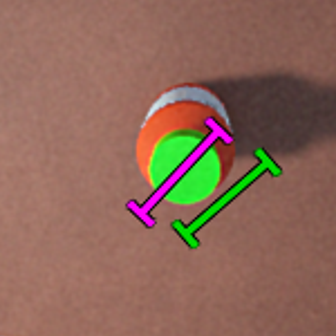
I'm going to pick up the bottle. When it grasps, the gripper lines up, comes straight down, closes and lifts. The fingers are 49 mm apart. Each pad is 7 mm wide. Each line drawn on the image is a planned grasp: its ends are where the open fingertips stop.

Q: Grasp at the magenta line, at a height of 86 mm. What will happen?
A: It's held firmly, and lifts cleanly.
